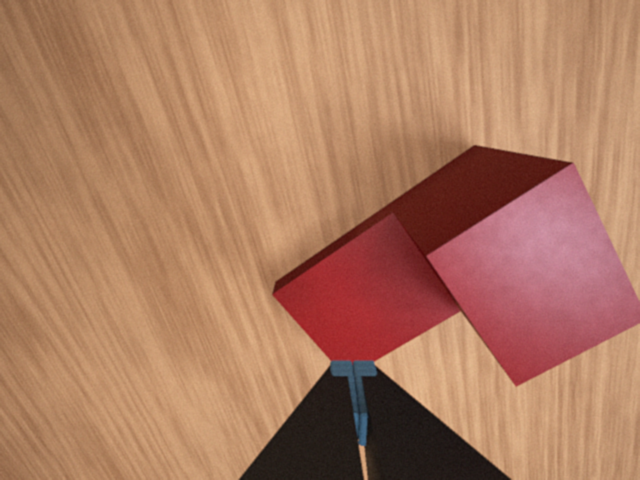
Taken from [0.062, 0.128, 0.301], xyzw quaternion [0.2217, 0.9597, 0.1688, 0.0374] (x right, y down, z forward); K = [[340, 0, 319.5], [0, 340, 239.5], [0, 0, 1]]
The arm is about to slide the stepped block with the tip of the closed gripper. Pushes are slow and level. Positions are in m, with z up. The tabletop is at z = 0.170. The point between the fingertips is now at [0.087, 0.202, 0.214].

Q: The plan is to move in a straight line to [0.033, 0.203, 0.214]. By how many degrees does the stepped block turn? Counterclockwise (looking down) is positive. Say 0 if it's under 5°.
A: 22

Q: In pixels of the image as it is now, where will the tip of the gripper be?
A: [519, 313]

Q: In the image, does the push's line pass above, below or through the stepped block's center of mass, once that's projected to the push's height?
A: Below it

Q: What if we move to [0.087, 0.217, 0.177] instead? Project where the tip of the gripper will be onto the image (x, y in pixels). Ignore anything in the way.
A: [358, 339]

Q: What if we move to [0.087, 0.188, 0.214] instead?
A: [334, 342]

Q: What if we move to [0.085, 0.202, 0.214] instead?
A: [355, 372]

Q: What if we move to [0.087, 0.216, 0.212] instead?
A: [368, 398]
